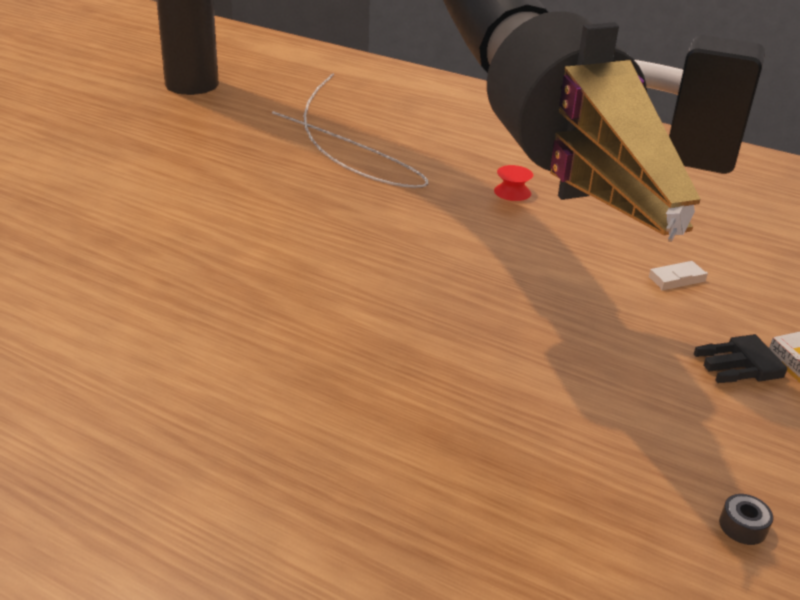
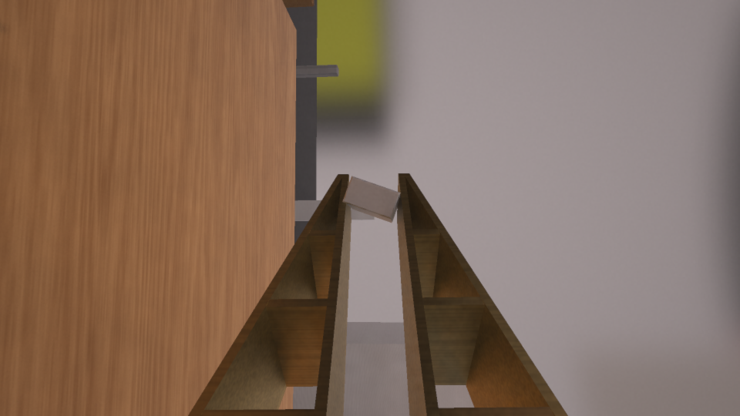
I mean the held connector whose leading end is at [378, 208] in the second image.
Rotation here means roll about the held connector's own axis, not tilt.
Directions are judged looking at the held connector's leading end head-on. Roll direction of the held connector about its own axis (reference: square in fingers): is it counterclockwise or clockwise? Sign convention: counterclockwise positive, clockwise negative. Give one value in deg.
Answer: +20

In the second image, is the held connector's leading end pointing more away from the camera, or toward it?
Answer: Away

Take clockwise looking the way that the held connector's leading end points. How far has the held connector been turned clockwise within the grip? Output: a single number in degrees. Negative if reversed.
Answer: +20
